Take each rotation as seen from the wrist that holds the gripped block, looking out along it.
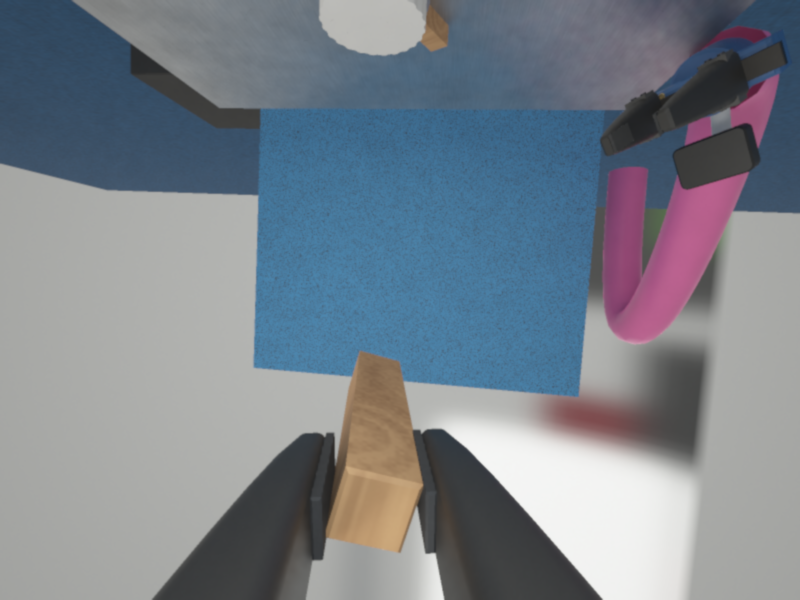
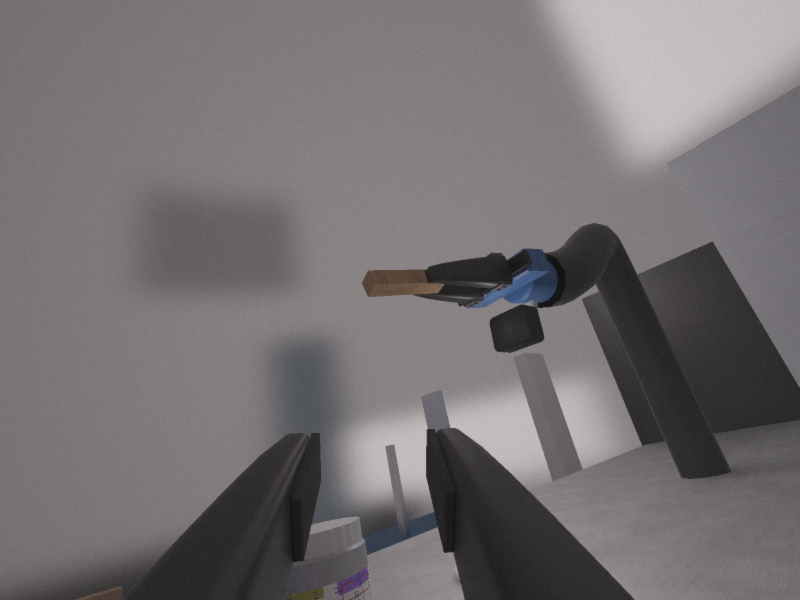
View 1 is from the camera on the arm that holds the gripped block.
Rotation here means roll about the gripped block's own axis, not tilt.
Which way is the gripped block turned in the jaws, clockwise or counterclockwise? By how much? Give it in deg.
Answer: clockwise, 17°
